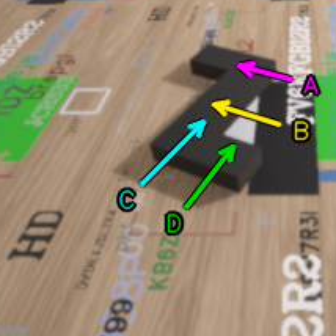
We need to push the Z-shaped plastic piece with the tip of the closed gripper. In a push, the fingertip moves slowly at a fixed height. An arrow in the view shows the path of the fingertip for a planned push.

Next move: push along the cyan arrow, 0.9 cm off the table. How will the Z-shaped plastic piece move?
It slides along with almost no turn.
